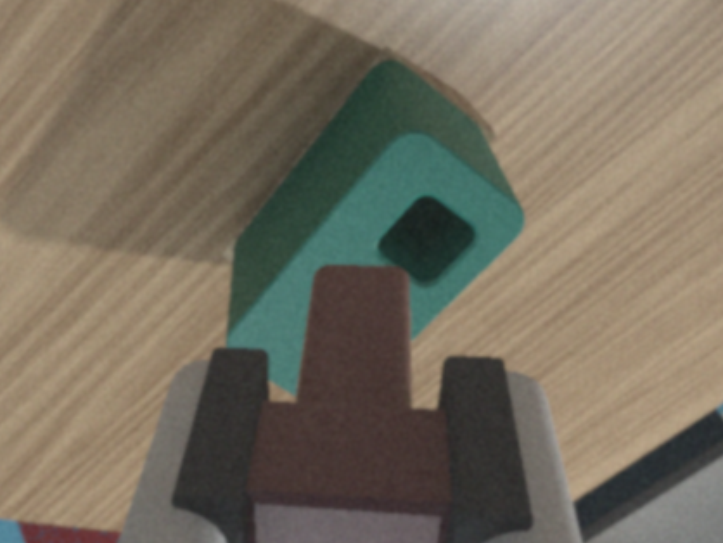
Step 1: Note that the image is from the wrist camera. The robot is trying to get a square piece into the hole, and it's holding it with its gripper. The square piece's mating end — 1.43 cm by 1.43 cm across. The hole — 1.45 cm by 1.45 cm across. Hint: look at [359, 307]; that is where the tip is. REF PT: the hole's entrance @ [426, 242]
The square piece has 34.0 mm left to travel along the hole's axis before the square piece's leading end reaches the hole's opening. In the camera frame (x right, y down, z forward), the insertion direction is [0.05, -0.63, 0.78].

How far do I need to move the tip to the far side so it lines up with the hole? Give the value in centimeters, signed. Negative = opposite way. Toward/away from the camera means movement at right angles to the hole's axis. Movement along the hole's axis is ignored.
1.05
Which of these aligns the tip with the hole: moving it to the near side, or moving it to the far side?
far side
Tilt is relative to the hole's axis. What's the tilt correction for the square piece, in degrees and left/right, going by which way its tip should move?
6° left
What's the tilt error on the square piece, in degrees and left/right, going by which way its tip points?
6° right
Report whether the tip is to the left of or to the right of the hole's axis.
left
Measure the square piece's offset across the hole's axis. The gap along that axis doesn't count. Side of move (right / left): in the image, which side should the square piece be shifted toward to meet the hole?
Right
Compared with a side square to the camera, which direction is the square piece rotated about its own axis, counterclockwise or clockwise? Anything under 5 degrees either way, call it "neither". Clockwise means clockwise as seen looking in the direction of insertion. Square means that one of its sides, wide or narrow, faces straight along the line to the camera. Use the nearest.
neither
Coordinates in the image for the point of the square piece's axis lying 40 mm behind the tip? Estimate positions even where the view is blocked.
[348, 485]
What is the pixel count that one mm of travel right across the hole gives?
5.6
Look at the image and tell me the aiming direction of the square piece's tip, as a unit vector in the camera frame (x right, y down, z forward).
[0.15, -0.63, 0.76]
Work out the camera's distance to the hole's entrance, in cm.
16.7 cm
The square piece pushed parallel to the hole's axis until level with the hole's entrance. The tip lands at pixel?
[345, 211]
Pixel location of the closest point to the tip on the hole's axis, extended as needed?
[456, 342]
